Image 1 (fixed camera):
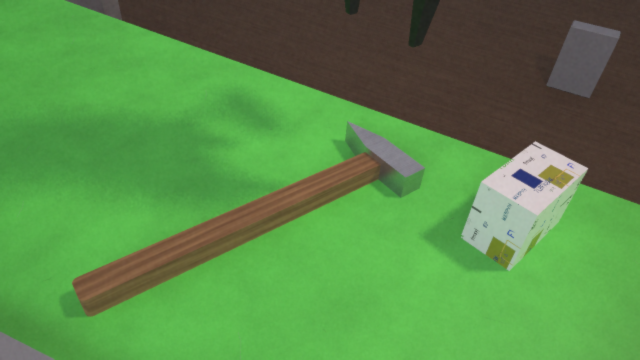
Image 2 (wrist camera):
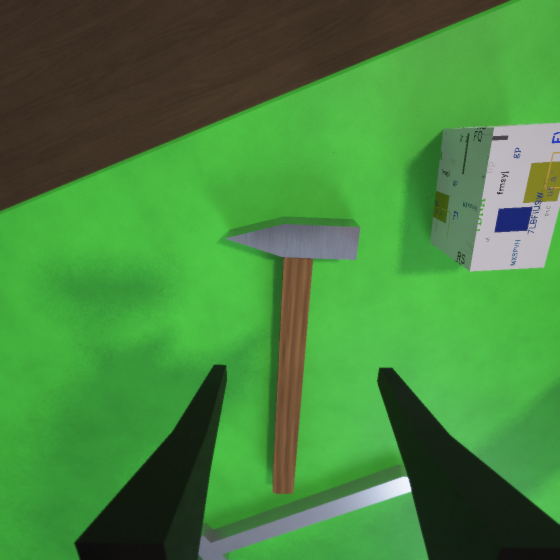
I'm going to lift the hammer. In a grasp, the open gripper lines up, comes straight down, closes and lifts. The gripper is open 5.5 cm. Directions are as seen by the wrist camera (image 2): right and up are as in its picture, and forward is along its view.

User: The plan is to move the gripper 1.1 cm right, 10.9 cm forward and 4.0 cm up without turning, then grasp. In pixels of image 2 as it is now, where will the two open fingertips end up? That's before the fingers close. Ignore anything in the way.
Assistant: [267, 270] and [348, 271]

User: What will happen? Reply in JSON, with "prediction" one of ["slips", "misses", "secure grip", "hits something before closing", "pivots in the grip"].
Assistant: {"prediction": "secure grip"}
